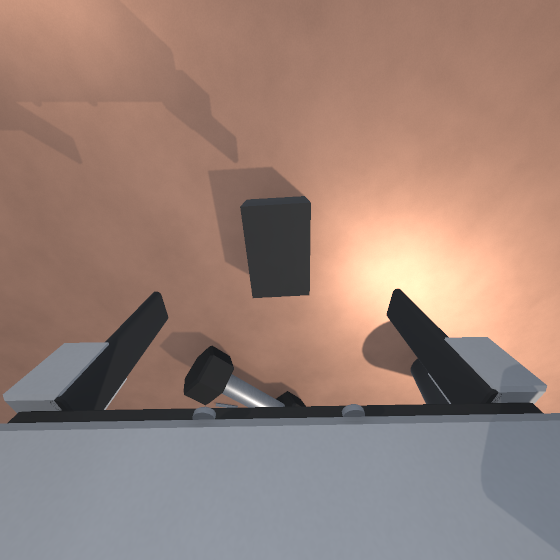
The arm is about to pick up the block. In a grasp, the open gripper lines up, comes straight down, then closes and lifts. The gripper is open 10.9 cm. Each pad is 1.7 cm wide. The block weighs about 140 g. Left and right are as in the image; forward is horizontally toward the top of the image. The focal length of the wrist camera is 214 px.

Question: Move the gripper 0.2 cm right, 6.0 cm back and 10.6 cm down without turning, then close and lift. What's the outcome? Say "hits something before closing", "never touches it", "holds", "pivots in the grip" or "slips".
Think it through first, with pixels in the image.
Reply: Open fingertips: (227, 294) and (331, 293)
Their height above the table: 0.9 cm
Way in: clear.
Between the pads: nothing. They close 0.5 cm to the side of it.
Answer: never touches it

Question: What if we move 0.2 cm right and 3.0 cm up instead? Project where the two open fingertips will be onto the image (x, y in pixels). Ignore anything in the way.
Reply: (133, 352) and (431, 348)

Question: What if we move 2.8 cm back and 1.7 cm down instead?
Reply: (189, 327) and (365, 325)

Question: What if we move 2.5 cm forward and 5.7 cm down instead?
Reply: (195, 225) and (358, 223)
